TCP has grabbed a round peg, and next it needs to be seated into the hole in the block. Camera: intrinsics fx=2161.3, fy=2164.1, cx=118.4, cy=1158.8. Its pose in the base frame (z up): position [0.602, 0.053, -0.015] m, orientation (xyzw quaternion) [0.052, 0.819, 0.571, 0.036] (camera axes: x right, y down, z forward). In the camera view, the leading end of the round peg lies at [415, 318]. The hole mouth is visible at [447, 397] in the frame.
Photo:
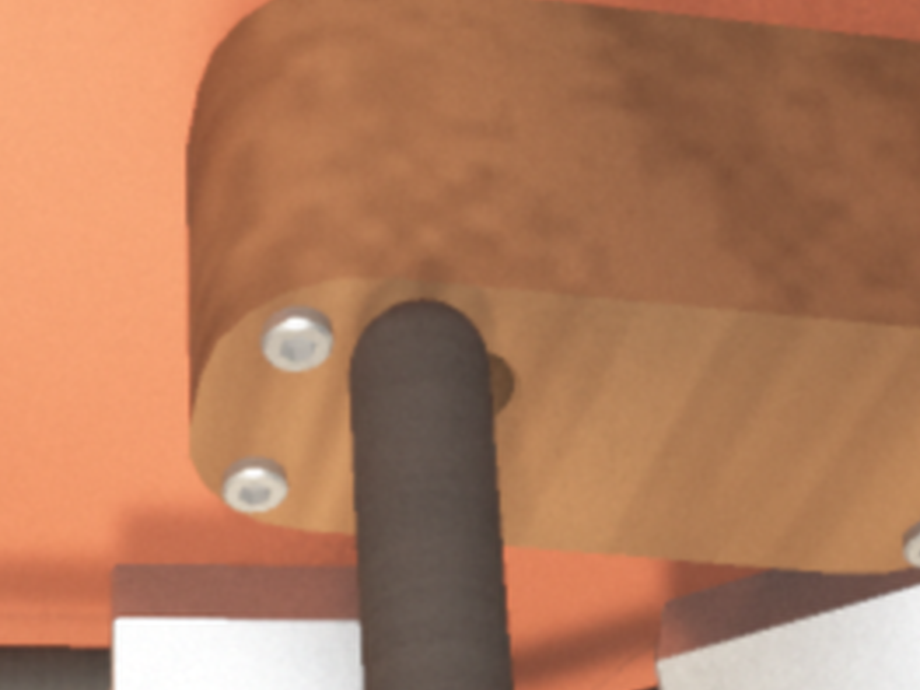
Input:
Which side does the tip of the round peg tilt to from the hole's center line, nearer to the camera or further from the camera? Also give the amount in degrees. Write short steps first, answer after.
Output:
If it were straight, the round peg would be seen about 49° from end-on
It's seen about 49° from end-on
Its tail end leans 49 - 49 = 0°
Answer: 0 deg

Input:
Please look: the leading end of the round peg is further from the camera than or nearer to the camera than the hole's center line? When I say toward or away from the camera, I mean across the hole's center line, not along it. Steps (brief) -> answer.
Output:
Tip at [415, 318], hole at [447, 397]
Gap along the axis ≈ 3.7 mm
Pushed straight in, it lands at [412, 270]
Its miss has a component of 129.9 px nearer to the camera
Scale that way ≈ 10.57 px/mm
Offset = 129.9 / 10.57 = 12.3 mm
Answer: Nearer

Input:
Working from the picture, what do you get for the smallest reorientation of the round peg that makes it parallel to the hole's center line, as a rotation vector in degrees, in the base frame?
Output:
[0, 0, 0]

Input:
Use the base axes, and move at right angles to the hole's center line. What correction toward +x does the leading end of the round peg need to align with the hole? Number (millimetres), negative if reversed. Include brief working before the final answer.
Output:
Move to the right ≈ 1.8 mm, along [-1.00, -0.05, 0.00]
Move further from the camera ≈ 12.3 mm, along [-0.05, 1.00, 0.00]
x: 1.8 × -1.0 + 12.3 × -0.05 = -2.4 mm
Answer: -2.4

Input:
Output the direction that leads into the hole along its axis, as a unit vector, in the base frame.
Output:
[0.00, 0.00, -1.00]

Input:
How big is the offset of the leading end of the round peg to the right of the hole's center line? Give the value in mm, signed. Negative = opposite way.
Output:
-1.8

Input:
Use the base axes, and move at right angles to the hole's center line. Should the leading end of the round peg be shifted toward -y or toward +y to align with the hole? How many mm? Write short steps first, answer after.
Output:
Move to the right ≈ 1.8 mm, along [-1.00, -0.05, 0.00]
Move further from the camera ≈ 12.3 mm, along [-0.05, 1.00, 0.00]
y: 1.8 × -0.05 + 12.3 × 1.0 = 12.2 mm
Answer: 12.2 mm +y

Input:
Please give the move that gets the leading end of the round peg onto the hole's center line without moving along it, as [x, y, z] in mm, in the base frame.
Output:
[-2.4, 12.2, 0.0]
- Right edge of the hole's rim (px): [514, 389]
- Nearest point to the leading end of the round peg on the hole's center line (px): [450, 442]
